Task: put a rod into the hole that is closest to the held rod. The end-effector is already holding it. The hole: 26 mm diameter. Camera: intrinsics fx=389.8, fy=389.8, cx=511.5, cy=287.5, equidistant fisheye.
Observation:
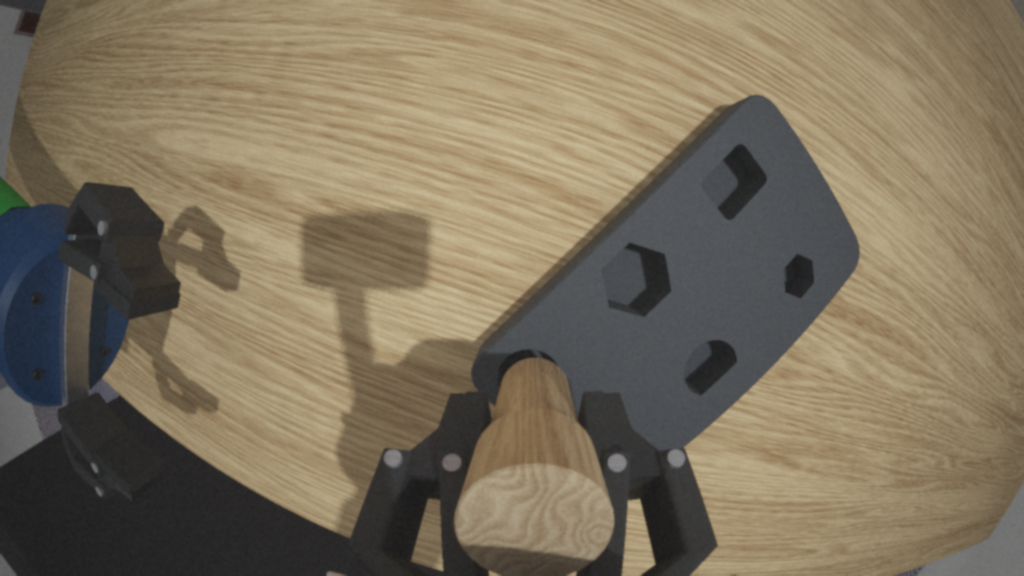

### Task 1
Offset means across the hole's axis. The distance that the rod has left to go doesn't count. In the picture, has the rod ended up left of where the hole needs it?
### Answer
No
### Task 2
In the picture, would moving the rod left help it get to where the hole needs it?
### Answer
Yes
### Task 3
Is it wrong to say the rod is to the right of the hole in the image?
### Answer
No
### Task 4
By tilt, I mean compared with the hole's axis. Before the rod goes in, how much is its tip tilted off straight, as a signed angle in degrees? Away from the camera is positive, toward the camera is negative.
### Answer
+7°
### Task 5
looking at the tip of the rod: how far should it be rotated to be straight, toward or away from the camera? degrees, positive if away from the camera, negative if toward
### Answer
-7°
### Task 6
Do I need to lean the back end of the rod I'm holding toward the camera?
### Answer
No.
